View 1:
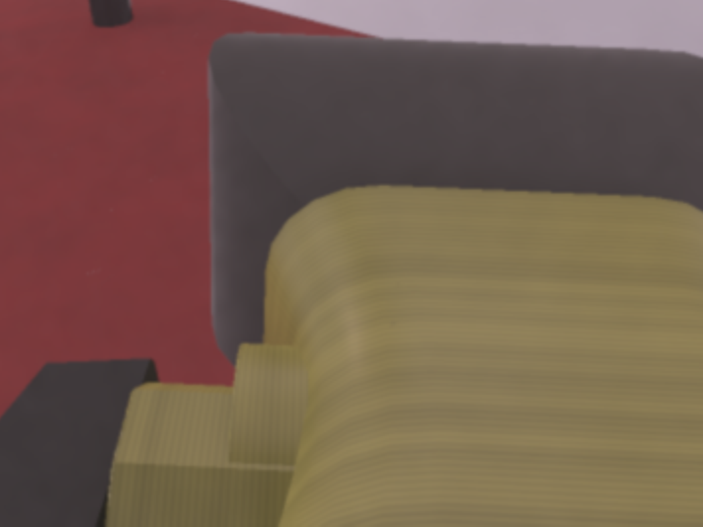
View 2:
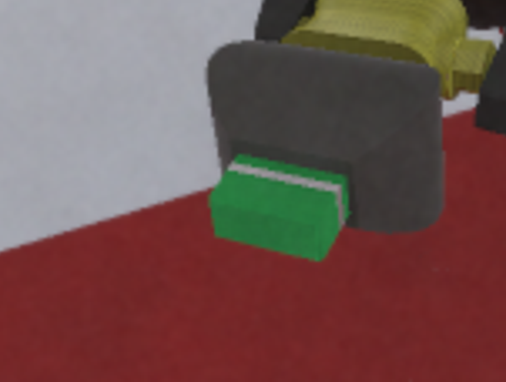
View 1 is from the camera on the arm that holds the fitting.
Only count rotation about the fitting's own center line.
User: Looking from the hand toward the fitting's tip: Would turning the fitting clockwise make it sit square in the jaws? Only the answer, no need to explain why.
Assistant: No
